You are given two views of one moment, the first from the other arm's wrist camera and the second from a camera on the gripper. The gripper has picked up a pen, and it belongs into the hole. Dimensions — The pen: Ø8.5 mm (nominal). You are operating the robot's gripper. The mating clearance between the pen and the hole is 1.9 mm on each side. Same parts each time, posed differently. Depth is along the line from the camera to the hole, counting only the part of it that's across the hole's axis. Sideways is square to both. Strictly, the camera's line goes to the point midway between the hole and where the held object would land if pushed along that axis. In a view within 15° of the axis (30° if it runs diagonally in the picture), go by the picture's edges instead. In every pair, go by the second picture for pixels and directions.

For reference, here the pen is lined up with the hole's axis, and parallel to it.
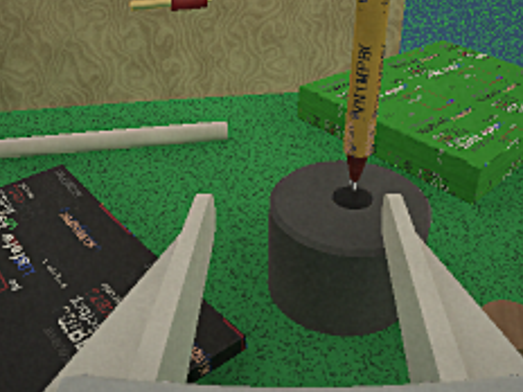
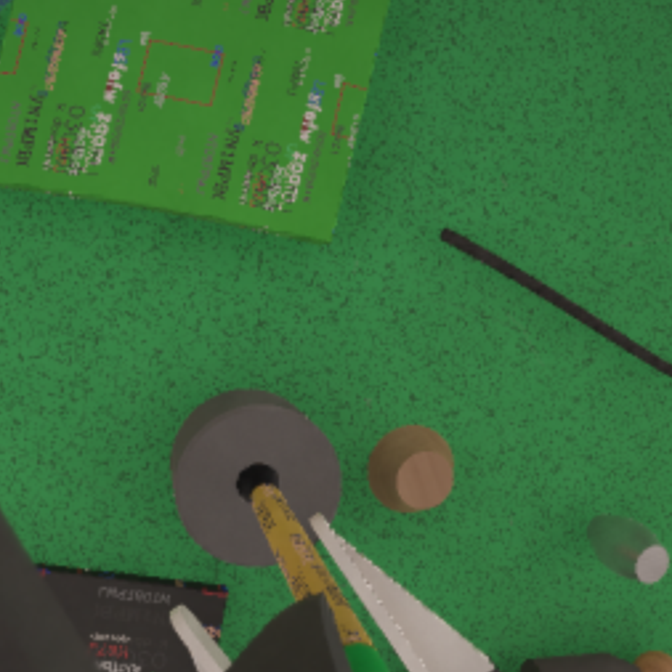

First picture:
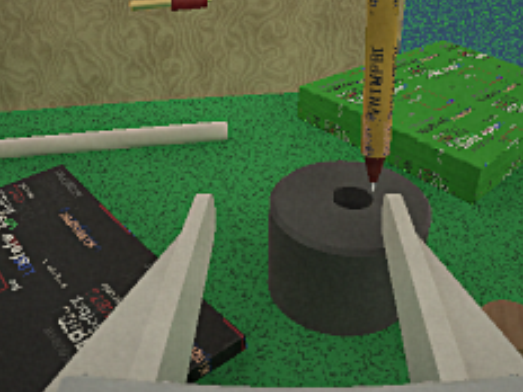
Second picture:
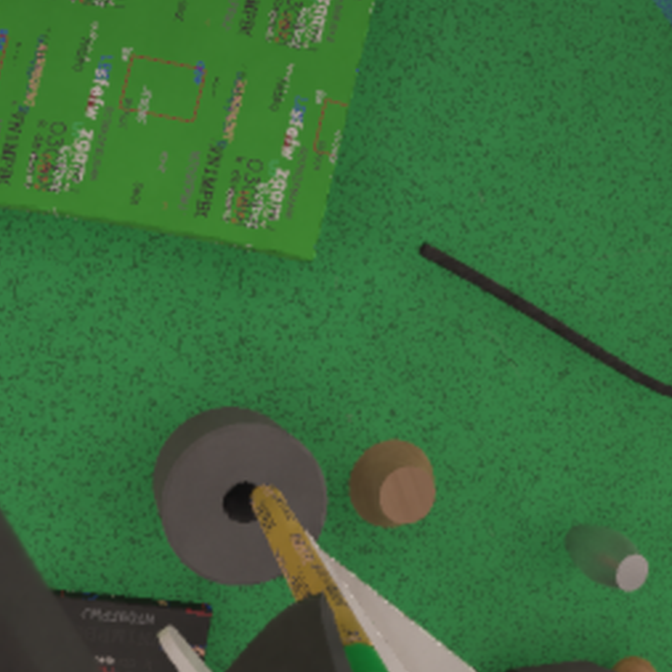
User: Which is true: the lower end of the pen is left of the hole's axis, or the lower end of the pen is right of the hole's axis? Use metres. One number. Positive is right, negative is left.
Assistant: 0.0041
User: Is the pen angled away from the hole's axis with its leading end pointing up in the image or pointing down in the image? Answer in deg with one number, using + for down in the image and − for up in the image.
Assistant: -1
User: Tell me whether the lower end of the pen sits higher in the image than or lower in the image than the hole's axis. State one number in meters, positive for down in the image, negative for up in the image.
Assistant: -0.0049
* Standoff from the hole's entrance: 0.0014 m
